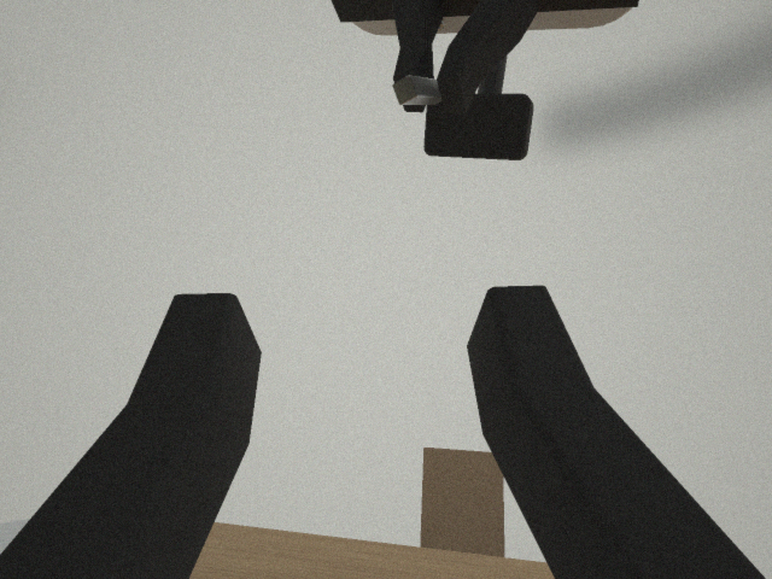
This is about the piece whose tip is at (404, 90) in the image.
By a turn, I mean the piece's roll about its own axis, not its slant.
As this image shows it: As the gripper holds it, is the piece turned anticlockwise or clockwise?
anticlockwise
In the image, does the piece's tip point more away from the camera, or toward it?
toward
